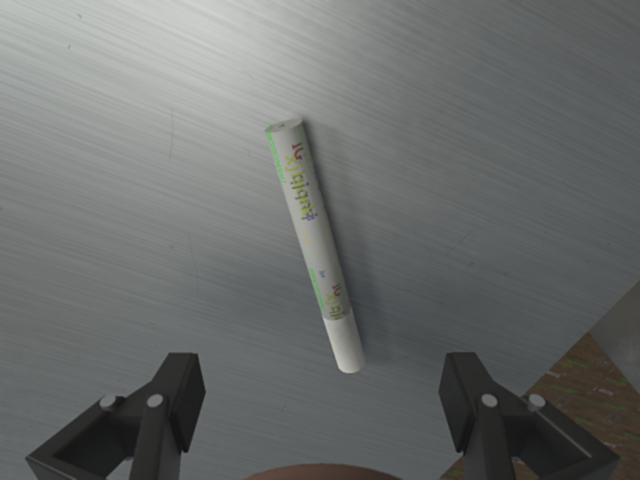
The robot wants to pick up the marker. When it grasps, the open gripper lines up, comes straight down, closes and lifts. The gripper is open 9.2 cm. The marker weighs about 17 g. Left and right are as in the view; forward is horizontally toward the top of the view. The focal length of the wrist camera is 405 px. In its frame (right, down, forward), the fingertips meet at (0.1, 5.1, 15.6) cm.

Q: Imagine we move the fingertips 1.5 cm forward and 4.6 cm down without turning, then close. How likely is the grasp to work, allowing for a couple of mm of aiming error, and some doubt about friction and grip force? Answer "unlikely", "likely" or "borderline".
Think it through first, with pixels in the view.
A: Open fingertips: (222, 272) and (421, 271)
Their height above the table: 2.1 cm
Way in: clear.
Between the pads: nothing. They close 0.5 cm short of it.
Answer: unlikely
